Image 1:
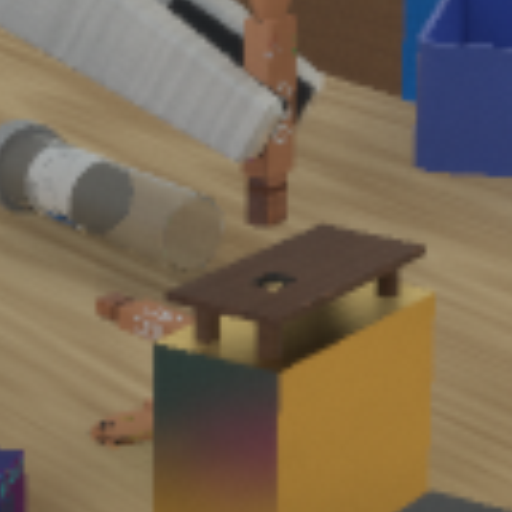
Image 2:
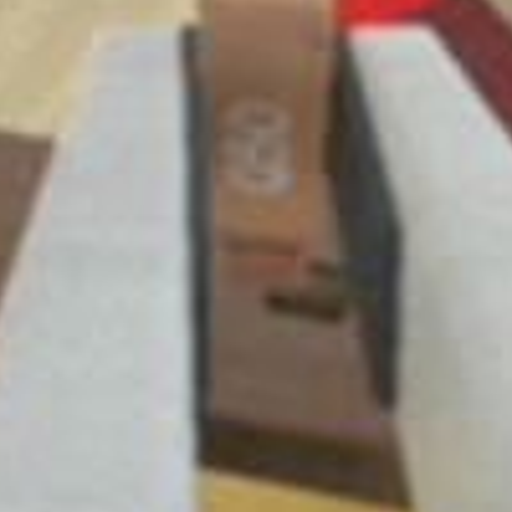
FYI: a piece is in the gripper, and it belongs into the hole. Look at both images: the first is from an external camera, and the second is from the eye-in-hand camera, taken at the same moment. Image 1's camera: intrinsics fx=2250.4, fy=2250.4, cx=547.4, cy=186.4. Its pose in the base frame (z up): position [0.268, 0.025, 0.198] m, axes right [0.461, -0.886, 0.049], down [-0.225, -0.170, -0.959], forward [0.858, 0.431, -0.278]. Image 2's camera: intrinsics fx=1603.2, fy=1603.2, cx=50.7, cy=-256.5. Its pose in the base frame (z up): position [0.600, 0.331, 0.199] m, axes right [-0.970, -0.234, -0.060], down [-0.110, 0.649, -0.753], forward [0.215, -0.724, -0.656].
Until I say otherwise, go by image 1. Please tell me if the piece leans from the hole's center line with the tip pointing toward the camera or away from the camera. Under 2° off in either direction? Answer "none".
none
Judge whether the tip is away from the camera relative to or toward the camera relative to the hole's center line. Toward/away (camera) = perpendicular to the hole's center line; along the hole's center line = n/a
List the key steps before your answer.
Image 1: tip at [266, 222], hole at [273, 280]
Image 2: tip at [264, 265], hole at [307, 288]
Let g be the gap along the axis, d the offset away from image 1's camera, and s the offset to the right in image 1
s ≈ -1.5 mm
In image 1 it looks 11.0 mm out along the axis: 0.95 g + 0.32 d = 11.0
In image 2 it looks -3.9 mm across the axis (right is positive): -0.85 d - 0.52 s = -3.9
Solving: g = 9.7 mm, d = 5.5 mm
Answer: Away
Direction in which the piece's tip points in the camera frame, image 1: [-0.05, 0.97, 0.25]
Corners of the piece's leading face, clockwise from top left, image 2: [227, 234], [307, 244], [302, 298], [220, 287]
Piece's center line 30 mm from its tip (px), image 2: [265, 54]
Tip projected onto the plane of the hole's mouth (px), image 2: [261, 322]
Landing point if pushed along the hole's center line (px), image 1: [265, 271]
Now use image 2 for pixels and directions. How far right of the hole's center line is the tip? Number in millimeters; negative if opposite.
-4.0
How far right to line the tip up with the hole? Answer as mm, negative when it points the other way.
+4.0
